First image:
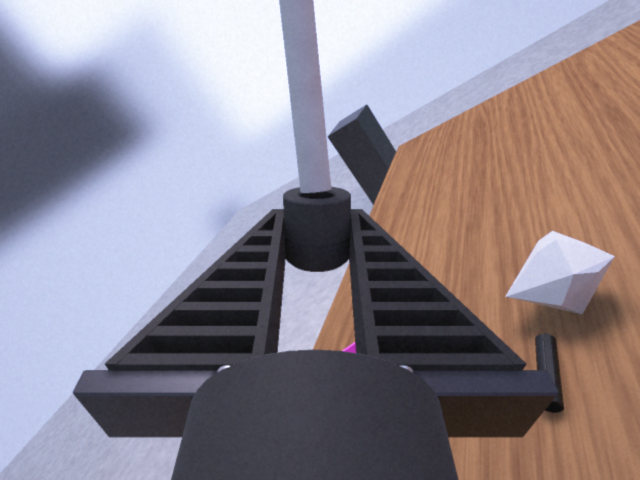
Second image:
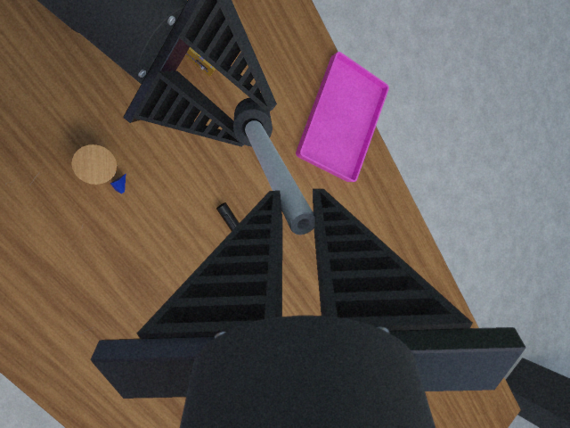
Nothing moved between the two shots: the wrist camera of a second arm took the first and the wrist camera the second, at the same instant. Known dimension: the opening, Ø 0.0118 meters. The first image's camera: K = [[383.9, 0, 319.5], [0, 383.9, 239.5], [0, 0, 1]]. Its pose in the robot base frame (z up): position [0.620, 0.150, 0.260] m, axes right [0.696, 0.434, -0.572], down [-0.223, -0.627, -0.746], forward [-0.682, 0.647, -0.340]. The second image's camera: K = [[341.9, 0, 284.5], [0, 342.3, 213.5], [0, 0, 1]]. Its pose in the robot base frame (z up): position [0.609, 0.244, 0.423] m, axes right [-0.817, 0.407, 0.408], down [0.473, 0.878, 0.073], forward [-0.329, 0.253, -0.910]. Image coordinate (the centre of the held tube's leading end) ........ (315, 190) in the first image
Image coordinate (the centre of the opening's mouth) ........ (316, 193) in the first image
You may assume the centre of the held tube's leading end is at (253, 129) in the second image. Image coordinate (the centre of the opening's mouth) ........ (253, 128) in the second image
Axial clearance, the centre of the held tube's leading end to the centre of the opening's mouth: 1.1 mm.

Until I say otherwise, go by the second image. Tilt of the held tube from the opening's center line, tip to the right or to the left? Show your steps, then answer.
Tip at (253, 129)
50 mm back along its center line: (274, 168)
If it were straight, that would be at (256, 168)
The difference has a component of 18.3 px to the right
At about 2.12 px/mm, that's 18.3 / 2.12 = 8.6 mm
Its tail end leans asin(8.6 / 50) = 10° that way, so its tip points to the left
Final answer: left

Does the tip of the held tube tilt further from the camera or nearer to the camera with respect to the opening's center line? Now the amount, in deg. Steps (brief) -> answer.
Tip at (253, 129)
50 mm back along its center line: (274, 168)
If it were straight, that would be at (256, 168)
The difference has a component of 1.6 px further from the camera
At about 1.9 px/mm, that's 1.6 / 1.9 = 0.8 mm
Its tail end leans asin(0.8 / 50) = 1° that way, so its tip points nearer to the camera
Final answer: nearer, 1°

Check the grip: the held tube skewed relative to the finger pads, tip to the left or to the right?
left

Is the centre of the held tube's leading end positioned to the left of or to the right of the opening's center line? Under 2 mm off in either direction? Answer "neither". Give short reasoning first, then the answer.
Tip at (253, 129), opening at (253, 128)
Gap along the axis ≈ 1.1 mm
Pushed straight in, it lands at (253, 128)
Its miss has a component of 0.9 px to the right
Scale that way ≈ 1.7 px/mm
Offset = 0.9 / 1.7 = 0.5 mm
Final answer: neither
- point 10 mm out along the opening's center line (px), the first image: (316, 164)
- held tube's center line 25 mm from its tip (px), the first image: (307, 113)
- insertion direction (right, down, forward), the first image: [0.00, 0.93, 0.38]
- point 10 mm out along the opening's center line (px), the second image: (253, 135)
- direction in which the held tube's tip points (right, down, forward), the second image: [-0.27, -0.57, 0.78]
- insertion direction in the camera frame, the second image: [-0.10, -0.57, 0.81]
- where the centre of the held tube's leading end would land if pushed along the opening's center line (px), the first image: (315, 193)

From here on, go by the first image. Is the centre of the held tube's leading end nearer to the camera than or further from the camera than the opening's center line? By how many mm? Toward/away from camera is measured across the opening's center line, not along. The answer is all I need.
further, 0.4 mm
